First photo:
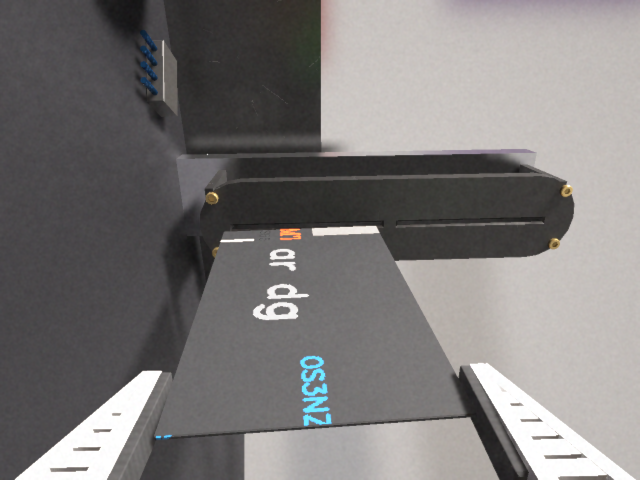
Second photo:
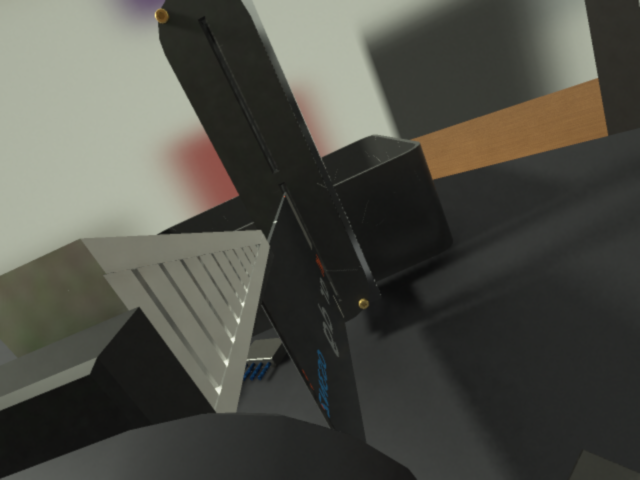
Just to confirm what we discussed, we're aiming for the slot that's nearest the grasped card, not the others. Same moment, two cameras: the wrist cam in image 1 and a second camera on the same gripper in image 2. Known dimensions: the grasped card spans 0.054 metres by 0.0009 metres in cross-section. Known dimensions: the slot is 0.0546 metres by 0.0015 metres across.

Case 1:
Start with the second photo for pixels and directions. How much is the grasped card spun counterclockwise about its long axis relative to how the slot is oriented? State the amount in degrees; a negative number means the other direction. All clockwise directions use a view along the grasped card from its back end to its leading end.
0
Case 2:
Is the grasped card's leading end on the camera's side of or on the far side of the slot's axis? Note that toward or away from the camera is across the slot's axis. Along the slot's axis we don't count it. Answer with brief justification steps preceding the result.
The second photo: leading end at (314, 253), slot at (311, 245)
The first photo: leading end at (300, 229), slot at (307, 226)
Let g be the gap along the axis, d the offset away from the second photo's camera, and s the offset to the right in the second photo
s ≈ 1.2 mm
In the second photo it looks 3.0 mm out along the axis: 0.35 g + 0.94 d - 0.01 s = 3.0
In the first photo it looks 1.2 mm out along the axis: 0.36 g - 0.41 d + 0.84 s = 1.2
Solving: g = 2.9 mm, d = 2.1 mm
=> far side
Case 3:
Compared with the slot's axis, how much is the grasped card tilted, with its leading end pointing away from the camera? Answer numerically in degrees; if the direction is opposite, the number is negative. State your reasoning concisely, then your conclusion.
If it were straight, the grasped card would be seen about 21° from end-on
It's seen about 19° from end-on
Its back end leans 21 - 19 = 2° towards the camera, so its leading end points away from the camera
=> +2
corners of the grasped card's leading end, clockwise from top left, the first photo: (228, 231), (371, 225), (371, 228), (228, 233)
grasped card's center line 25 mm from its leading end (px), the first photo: (303, 261)
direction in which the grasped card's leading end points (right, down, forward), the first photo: [-0.08, -0.41, 0.91]
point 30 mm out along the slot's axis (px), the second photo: (311, 277)
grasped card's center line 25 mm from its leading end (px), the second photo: (315, 277)
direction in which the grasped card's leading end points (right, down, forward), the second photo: [-0.04, -0.30, 0.95]
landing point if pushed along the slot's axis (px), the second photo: (314, 250)
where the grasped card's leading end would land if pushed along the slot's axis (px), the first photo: (300, 226)
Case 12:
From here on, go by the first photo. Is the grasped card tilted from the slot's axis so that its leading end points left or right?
left
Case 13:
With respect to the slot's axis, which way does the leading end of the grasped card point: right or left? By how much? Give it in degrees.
2 deg left
